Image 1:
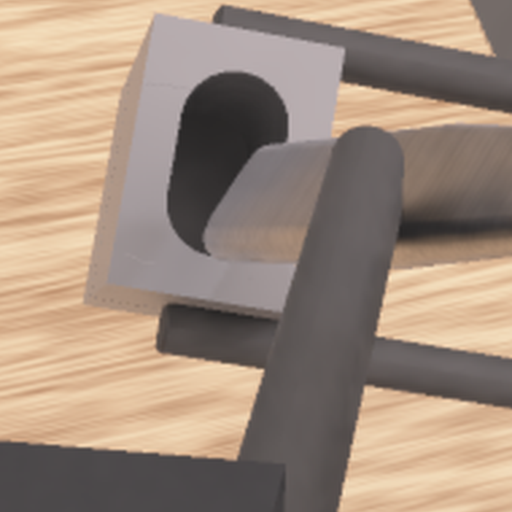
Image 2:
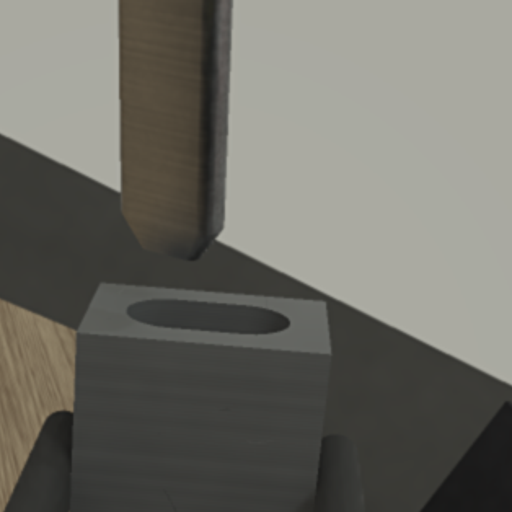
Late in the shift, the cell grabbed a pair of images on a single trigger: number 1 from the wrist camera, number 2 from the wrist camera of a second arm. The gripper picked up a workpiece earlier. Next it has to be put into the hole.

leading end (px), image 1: (235, 203)
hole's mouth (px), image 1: (228, 163)
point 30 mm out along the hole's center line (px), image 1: (265, 128)
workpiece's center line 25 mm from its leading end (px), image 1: (327, 199)
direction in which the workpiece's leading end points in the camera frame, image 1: [-0.40, 0.08, 0.91]
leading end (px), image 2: (171, 250)
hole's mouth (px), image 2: (208, 316)
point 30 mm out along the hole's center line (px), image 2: (228, 48)
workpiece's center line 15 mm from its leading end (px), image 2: (173, 123)
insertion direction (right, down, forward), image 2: [-0.06, 0.93, 0.37]
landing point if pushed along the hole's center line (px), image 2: (167, 314)
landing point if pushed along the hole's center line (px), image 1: (227, 209)
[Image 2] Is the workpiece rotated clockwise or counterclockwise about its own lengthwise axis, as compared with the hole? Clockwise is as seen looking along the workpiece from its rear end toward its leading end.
clockwise
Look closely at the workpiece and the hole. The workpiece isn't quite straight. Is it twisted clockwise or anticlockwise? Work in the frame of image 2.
clockwise
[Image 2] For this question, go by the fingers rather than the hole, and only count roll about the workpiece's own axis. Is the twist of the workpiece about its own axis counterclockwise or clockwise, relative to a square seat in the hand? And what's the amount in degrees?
29° clockwise
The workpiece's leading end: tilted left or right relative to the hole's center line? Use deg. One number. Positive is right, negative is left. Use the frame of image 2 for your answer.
2
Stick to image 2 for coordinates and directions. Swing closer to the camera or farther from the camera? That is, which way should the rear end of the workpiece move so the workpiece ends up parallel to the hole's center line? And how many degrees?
12° farther
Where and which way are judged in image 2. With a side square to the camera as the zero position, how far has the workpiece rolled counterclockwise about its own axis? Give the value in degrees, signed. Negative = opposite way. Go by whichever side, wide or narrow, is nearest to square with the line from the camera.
-29
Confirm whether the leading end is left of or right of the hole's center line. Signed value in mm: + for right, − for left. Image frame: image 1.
0.0
